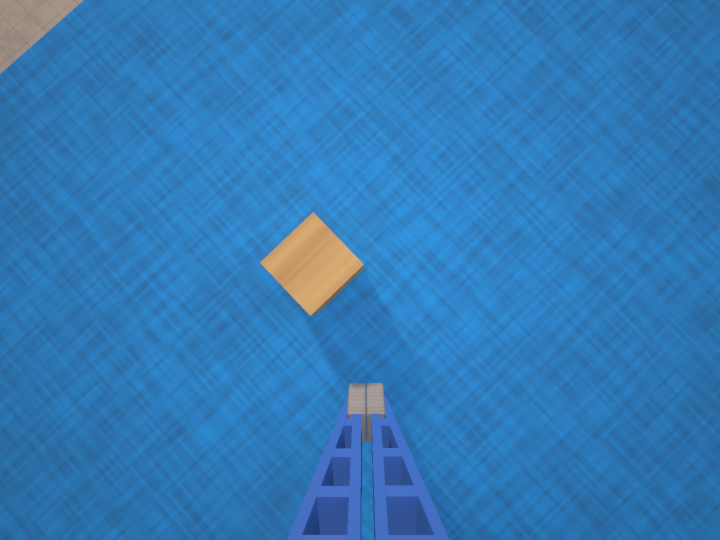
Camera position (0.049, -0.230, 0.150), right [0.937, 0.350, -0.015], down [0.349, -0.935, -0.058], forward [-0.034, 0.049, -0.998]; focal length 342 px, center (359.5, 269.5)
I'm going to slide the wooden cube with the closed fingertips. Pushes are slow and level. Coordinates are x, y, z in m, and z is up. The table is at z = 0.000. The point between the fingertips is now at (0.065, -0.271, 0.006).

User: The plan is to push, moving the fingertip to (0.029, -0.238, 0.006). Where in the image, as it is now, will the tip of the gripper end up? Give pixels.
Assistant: (313, 291)

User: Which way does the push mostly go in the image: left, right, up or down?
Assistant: up

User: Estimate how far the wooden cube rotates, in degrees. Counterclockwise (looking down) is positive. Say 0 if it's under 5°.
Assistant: -29

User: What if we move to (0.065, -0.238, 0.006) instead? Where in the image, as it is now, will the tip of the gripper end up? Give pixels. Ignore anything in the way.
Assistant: (393, 321)

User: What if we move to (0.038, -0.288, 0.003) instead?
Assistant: (292, 408)
